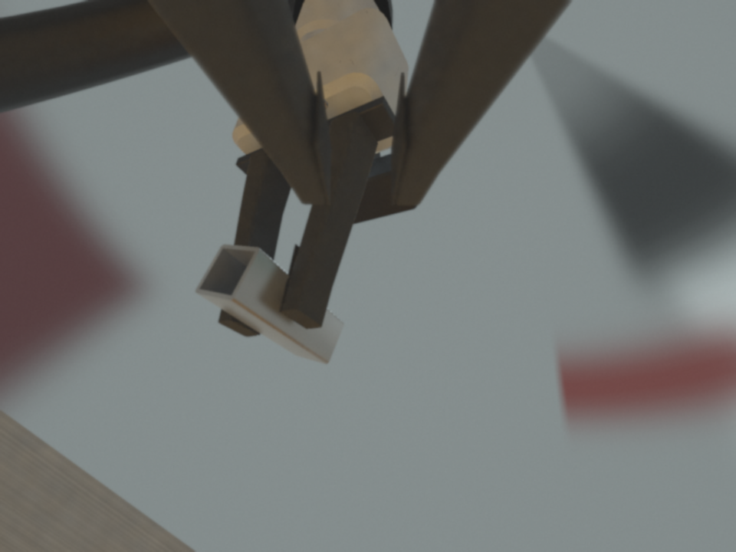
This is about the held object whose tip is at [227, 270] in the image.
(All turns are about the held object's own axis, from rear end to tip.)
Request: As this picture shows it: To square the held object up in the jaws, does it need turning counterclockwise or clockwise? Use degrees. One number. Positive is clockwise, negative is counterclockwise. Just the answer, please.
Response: -15
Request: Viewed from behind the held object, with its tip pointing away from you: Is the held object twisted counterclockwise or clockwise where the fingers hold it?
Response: Counterclockwise
